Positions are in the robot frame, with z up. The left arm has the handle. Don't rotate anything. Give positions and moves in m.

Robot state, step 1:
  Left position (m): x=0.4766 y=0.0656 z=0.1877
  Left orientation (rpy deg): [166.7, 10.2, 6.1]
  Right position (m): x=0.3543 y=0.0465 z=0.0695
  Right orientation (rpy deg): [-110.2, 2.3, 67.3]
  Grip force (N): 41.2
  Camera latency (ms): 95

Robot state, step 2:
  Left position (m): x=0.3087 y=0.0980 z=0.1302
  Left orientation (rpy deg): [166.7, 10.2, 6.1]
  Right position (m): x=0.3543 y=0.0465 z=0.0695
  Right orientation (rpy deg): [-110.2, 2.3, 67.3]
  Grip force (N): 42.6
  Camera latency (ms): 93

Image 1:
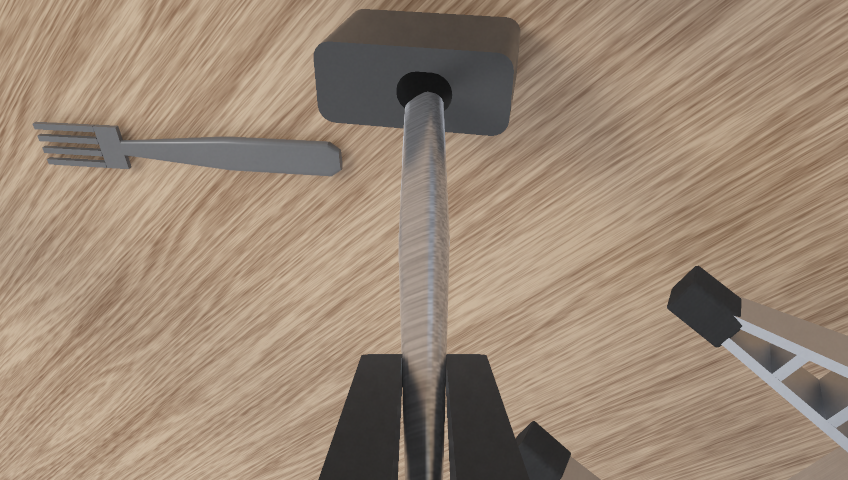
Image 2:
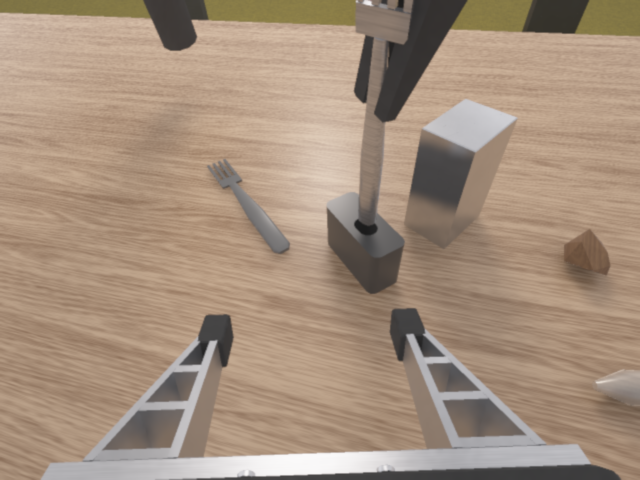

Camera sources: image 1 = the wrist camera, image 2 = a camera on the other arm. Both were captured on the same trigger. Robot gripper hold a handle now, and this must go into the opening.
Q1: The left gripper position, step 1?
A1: x=0.4766 y=0.0656 z=0.1877
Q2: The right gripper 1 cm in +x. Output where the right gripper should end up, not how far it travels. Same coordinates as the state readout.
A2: x=0.3643 y=0.0465 z=0.0695
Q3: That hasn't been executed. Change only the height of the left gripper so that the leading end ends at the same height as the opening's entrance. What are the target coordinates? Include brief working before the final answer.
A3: Now at x=0.3087 y=0.0980 z=0.1302
Move by x=0.0000 y=0.0000 z=-0.0049
x: 0.3087 + 0.0000 = 0.3087
y: 0.0980 + 0.0000 = 0.0980
z: 0.1302 - 0.0049 = 0.1253
Answer: x=0.3087 y=0.0980 z=0.1253
